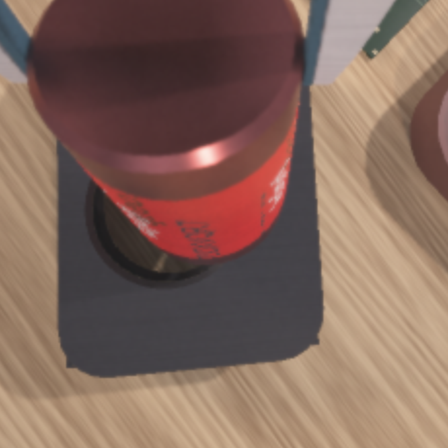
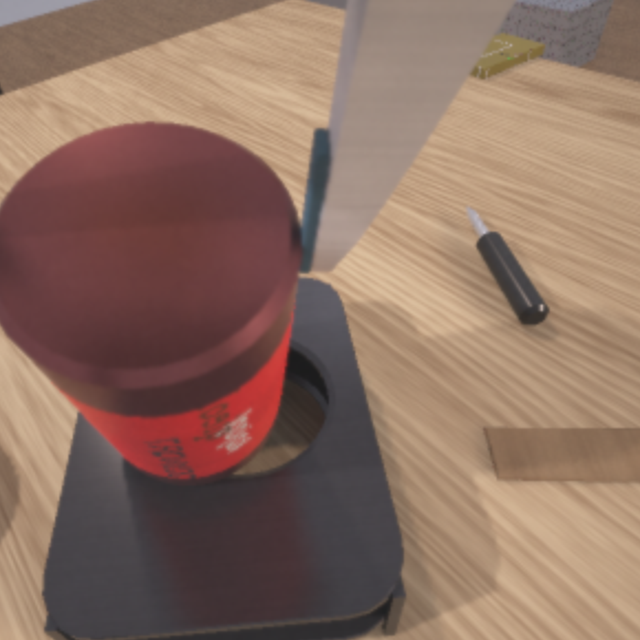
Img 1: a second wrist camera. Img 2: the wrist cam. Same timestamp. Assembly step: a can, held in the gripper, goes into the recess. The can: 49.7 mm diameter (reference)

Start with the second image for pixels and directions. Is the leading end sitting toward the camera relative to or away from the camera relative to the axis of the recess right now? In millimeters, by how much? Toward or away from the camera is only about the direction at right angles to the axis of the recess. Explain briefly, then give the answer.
Leading end at (193, 398), recess at (244, 396)
Gap along the axis ≈ 7.9 mm
Pushed straight in, it lands at (197, 414)
Its miss has a component of 6.3 px toward the camera
Scale that way ≈ 2.63 px/mm
Offset = 6.3 / 2.63 = 2.4 mm
Final answer: toward, 2.4 mm
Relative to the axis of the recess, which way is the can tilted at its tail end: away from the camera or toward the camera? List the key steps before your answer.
If it were straight, the can would be seen about 39° from end-on
It's seen about 19° from end-on
Its tail end leans 39 - 19 = 20° toward the camera, so its leading end points away from the camera
Final answer: toward
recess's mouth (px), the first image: (168, 206)
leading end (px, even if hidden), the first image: (209, 189)
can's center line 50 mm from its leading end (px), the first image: (189, 120)
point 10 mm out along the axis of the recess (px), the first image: (165, 207)
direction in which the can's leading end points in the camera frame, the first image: [-0.01, 0.43, 0.90]
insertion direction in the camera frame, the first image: [-0.11, 0.11, 0.99]
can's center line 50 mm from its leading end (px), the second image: (170, 322)
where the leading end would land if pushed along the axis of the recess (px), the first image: (209, 189)
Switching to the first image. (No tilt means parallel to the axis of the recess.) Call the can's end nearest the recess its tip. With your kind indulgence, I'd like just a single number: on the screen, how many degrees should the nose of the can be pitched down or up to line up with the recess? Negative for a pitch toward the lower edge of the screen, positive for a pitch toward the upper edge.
+19°
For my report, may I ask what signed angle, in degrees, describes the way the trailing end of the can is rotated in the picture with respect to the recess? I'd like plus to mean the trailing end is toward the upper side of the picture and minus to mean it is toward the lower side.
+19°
